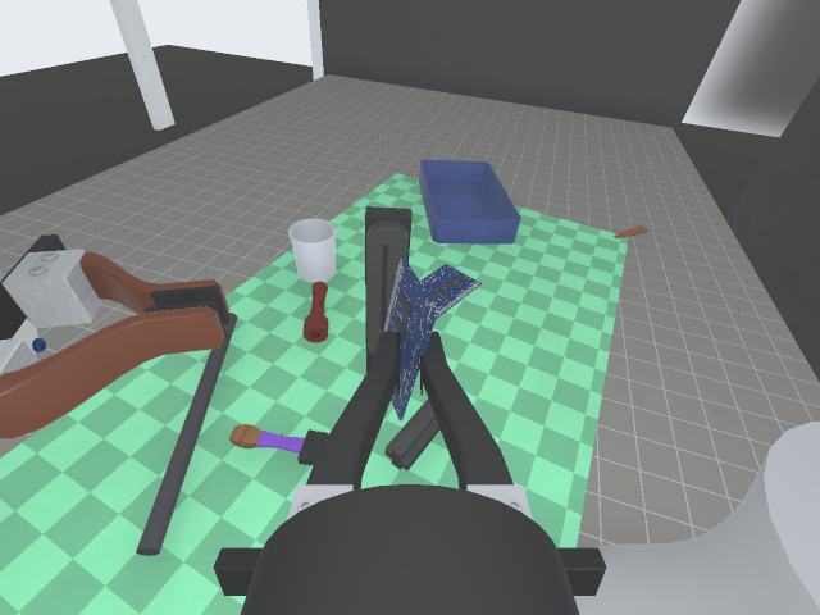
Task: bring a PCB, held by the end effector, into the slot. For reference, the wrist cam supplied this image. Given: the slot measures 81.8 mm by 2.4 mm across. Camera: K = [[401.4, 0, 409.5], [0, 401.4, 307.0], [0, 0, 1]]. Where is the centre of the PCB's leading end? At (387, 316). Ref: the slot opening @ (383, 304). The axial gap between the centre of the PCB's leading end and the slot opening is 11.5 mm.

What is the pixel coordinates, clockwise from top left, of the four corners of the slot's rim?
(382, 246), (387, 247), (384, 350), (380, 350)
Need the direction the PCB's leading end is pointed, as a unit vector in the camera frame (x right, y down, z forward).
[-0.38, -0.64, 0.67]
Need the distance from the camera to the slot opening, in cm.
23.6 cm
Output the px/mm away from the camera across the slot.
1.3
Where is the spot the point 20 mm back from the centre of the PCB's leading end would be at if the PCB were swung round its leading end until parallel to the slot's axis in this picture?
(386, 342)
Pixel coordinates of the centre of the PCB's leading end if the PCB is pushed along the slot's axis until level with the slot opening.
(388, 303)
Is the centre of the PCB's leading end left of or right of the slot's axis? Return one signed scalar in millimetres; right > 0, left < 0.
3
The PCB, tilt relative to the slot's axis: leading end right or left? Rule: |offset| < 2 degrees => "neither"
left
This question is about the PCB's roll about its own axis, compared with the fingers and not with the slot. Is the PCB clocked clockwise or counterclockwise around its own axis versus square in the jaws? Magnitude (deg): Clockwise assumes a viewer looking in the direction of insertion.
clockwise, 13 degrees
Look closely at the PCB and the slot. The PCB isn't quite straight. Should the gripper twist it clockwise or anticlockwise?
anticlockwise
